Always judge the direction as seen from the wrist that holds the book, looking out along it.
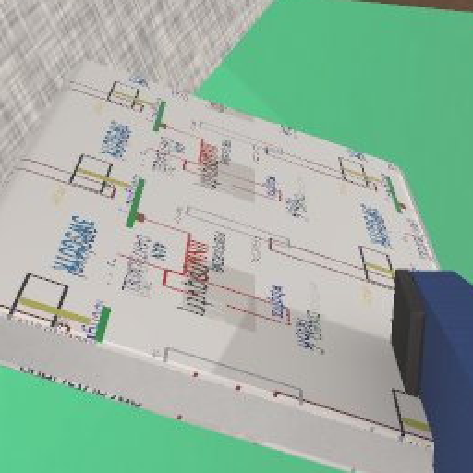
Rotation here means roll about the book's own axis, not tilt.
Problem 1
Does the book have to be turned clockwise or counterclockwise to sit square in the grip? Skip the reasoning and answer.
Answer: Counterclockwise
